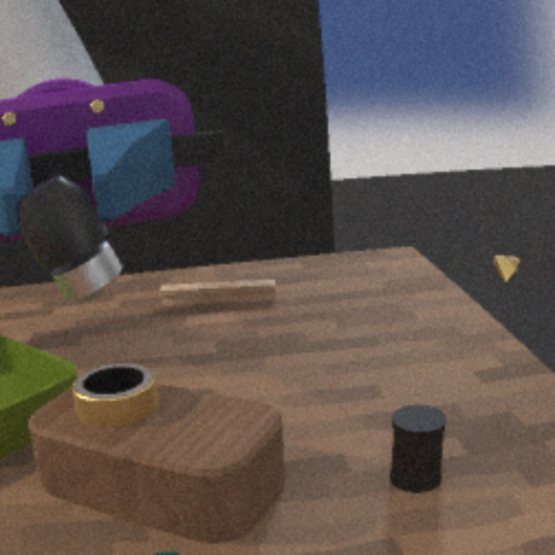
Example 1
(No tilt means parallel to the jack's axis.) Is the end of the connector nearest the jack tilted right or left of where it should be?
right

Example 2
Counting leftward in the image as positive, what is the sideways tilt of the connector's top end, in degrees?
21.3°

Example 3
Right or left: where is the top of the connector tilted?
left
